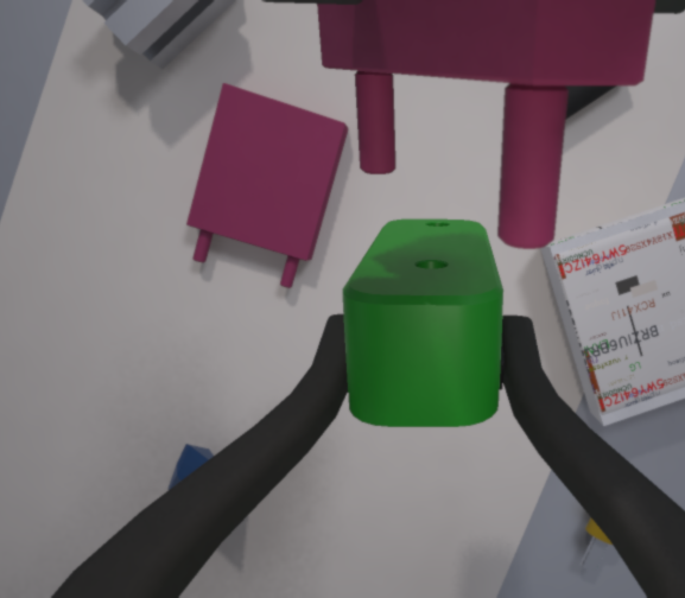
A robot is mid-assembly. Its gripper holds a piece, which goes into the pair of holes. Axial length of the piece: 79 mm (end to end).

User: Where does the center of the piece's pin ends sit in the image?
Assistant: [435, 199]
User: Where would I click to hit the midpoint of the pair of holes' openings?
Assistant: [435, 240]
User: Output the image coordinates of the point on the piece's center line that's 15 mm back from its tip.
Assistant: [435, 71]
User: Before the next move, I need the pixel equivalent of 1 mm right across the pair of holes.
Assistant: 4.5
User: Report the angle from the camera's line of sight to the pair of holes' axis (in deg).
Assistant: 78°
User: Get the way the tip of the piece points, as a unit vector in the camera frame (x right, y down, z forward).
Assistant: [-0.03, 0.91, 0.41]
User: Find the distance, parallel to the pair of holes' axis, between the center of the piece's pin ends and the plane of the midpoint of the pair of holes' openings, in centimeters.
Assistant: 1.60 cm
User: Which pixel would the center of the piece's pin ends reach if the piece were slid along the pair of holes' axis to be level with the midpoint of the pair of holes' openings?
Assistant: [435, 315]
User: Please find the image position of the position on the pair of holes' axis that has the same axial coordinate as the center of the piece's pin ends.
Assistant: [435, 166]
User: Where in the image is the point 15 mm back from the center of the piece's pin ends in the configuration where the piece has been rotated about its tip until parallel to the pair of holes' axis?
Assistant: [435, 72]
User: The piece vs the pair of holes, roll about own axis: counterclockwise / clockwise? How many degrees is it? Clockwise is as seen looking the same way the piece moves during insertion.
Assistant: counterclockwise, 28°
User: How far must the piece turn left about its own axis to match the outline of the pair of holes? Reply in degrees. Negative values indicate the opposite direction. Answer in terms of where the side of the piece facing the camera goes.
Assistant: +28
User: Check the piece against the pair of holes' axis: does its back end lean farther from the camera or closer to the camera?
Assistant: closer
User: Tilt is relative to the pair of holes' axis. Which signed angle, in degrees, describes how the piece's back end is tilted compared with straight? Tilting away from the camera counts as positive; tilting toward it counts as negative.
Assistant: -5°
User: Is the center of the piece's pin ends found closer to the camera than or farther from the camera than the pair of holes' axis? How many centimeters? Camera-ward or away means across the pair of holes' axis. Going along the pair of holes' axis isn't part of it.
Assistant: closer, 4.75 cm
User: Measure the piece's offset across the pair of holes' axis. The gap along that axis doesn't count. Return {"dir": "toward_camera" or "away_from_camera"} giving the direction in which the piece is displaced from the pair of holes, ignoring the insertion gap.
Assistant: {"dir": "toward_camera"}
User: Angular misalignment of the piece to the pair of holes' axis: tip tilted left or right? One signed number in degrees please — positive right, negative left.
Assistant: 0
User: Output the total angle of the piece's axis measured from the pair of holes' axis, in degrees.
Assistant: 5°
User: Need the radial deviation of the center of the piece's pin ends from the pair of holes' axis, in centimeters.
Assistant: 4.75 cm
